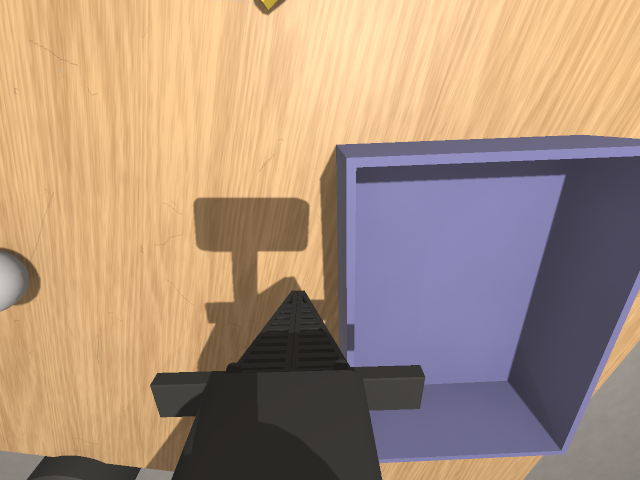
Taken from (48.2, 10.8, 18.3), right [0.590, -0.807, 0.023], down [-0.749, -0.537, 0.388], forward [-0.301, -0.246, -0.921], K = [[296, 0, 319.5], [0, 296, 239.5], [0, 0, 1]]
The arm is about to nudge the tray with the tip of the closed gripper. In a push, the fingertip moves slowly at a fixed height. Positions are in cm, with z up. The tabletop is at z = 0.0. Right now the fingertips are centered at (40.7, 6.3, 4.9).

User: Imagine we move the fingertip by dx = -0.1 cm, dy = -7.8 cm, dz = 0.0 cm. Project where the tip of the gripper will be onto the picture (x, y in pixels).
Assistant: (404, 359)

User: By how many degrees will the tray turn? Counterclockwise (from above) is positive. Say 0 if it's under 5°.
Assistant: 18
